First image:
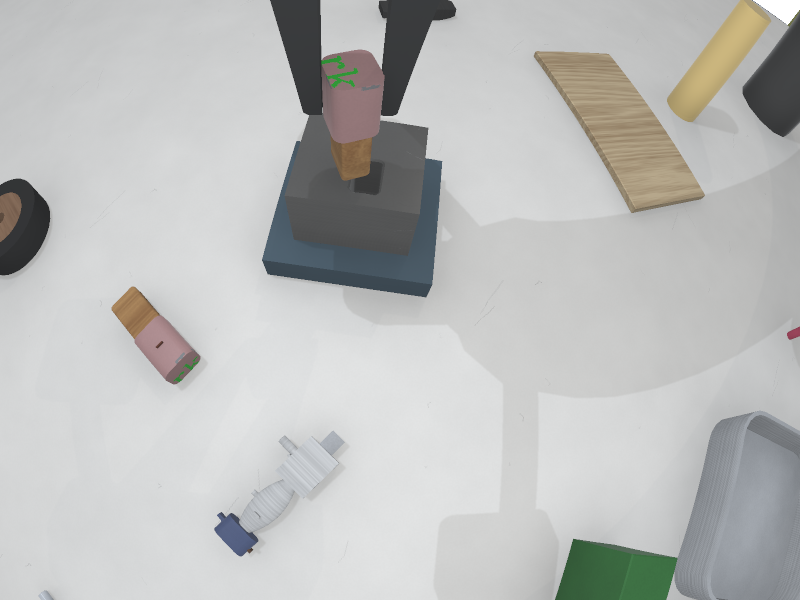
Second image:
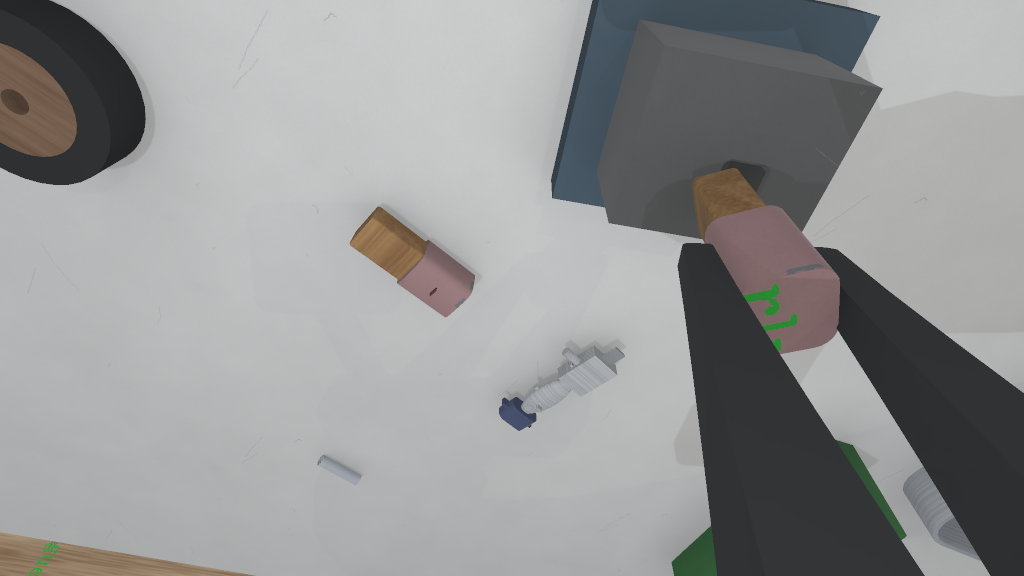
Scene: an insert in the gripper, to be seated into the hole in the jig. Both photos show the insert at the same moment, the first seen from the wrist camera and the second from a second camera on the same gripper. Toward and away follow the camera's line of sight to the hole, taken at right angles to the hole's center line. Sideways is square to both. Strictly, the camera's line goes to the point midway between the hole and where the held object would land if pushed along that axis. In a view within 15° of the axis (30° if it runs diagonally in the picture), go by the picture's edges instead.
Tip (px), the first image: (350, 162)
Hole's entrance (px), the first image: (366, 175)
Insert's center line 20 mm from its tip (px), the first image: (350, 129)
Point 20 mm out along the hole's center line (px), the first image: (369, 144)
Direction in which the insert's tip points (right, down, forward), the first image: [-0.09, 0.37, 0.92]
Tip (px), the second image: (716, 200)
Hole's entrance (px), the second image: (734, 194)
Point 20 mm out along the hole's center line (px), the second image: (759, 229)
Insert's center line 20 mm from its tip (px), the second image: (740, 238)
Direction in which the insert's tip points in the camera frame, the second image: [0.04, -0.58, 0.82]
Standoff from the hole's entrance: 7 mm
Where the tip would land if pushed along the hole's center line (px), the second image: (709, 189)
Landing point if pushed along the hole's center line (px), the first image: (349, 173)

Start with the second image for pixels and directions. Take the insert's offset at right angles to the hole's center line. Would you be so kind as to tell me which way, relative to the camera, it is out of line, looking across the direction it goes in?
Toward the camera

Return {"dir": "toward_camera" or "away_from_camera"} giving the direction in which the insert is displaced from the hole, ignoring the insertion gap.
{"dir": "toward_camera"}

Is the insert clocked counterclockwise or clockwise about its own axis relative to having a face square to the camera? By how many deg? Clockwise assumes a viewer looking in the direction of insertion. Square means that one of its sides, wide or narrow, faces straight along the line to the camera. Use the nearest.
21° clockwise

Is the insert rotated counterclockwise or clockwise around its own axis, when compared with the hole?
Counterclockwise

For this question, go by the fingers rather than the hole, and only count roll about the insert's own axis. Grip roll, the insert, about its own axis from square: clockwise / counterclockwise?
Counterclockwise
